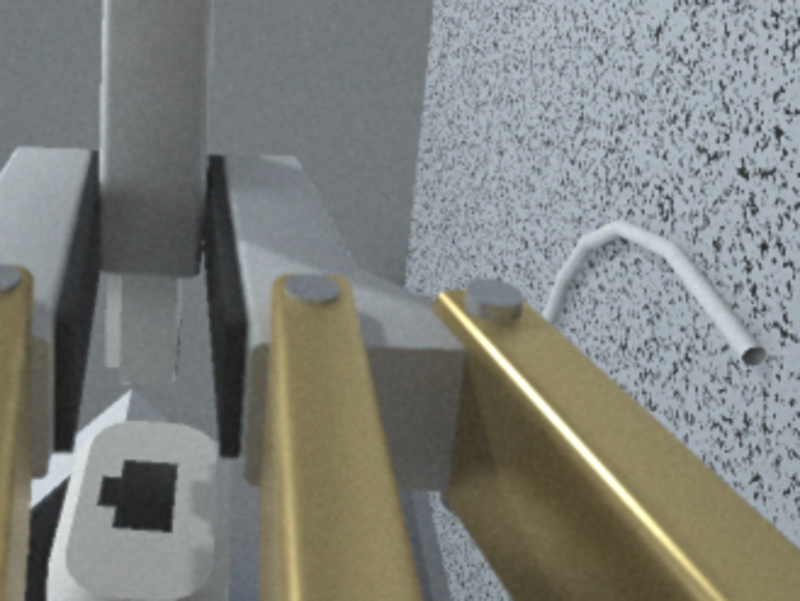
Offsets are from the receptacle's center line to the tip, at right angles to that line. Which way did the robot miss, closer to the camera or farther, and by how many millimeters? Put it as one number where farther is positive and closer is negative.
+10 mm
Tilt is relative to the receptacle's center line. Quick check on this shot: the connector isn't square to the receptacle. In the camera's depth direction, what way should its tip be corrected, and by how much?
Away from the camera, 3°
